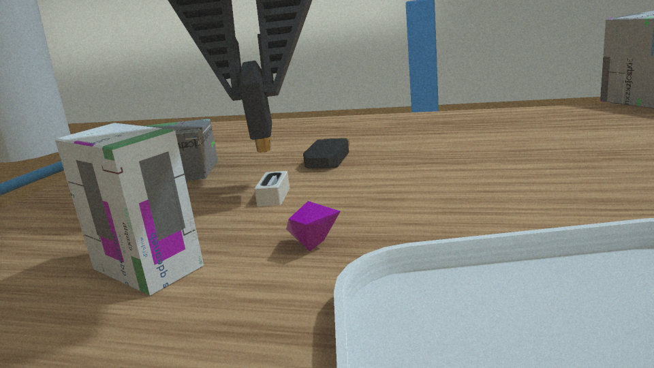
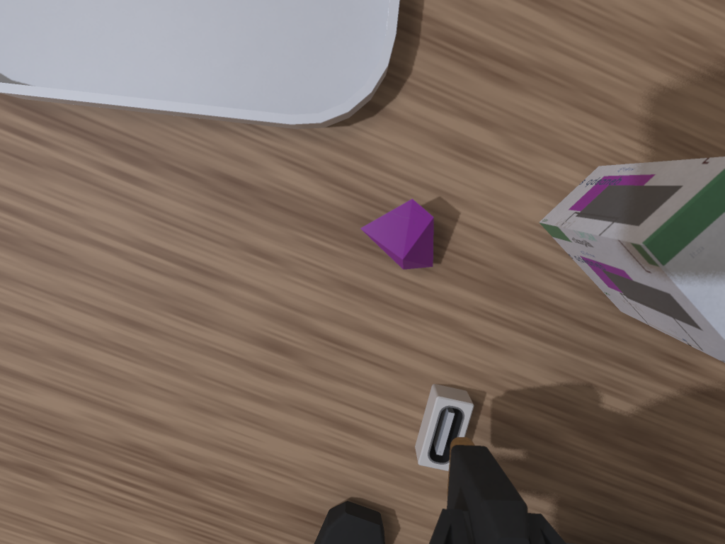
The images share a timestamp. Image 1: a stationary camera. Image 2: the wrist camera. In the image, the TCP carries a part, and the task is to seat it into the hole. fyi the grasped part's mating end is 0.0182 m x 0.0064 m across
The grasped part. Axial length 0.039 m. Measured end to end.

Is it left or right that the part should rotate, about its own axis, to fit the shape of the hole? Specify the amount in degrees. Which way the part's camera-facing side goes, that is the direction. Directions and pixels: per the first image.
10° left
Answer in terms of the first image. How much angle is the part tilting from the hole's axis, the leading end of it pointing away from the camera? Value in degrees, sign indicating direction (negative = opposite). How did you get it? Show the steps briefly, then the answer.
If it were straight, the part would be seen about 76° from end-on
It's seen about 68° from end-on
Its tail end leans 76 - 68 = 8° closer to the camera, so its leading end points farther from the camera
Answer: +8
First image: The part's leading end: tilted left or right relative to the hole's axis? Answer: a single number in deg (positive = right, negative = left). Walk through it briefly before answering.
Leading end at (264, 145)
30 mm back along its center line: (252, 85)
If it were straight, that would be at (254, 83)
The difference has a component of 2.5 px left
At about 2.18 px/mm, that's 2.5 / 2.18 = 1.1 mm
Its tail end leans asin(1.1 / 30) = 2° that way, so its leading end points right
Answer: +2
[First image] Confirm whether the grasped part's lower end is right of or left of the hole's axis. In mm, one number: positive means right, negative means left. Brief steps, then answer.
Leading end at (264, 145), hole at (271, 179)
Gap along the axis ≈ 17.6 mm
Pushed straight in, it lands at (269, 179)
Its miss has a component of 1.6 px left
Scale that way ≈ 2.03 px/mm
Offset = 1.6 / 2.03 = 0.8 mm
Answer: -0.8
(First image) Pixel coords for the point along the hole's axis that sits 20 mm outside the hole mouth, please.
(265, 140)
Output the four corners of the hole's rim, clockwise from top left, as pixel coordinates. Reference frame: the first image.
(268, 173), (281, 172), (274, 185), (260, 186)
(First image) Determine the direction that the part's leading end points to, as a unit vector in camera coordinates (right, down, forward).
[0.13, 0.88, 0.46]
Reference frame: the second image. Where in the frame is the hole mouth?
(445, 435)
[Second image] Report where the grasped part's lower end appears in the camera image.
(460, 469)
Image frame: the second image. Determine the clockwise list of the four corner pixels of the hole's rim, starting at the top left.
(442, 405), (464, 410), (448, 464), (427, 460)
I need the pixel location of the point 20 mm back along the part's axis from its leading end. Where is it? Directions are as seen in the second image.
(481, 511)
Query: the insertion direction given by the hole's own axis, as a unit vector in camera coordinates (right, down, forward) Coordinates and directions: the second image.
[-0.01, -0.18, 0.98]
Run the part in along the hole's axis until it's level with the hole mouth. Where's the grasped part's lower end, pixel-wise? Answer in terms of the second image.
(448, 435)
